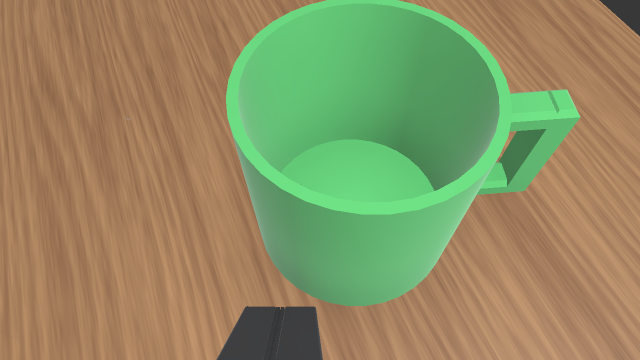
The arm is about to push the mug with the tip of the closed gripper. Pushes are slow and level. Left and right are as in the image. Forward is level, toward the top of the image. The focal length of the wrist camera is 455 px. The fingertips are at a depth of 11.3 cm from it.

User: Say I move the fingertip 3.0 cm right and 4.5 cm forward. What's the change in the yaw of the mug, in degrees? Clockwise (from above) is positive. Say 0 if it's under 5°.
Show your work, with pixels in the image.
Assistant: The push goes from [280, 327] to [387, 173].
In the image, it goes mostly up.
The center of mass is at [372, 172]. Projected to the push's height, it's at [381, 117].
The push's line passes right of the center of mass.
Pushing up, right of the center of mass, turns it counterclockwise.
Answer: -15

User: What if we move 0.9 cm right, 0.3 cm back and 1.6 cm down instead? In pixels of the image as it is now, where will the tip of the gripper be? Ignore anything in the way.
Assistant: [318, 353]

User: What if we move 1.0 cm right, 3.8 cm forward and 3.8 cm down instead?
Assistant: [321, 246]

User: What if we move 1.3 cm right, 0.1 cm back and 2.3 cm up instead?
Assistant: [333, 302]

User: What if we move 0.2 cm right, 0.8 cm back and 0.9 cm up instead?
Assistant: [285, 353]

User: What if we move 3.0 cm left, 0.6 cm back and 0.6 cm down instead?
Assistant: [163, 358]

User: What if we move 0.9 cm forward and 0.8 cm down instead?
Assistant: [284, 299]

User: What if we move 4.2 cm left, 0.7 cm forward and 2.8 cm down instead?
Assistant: [154, 326]
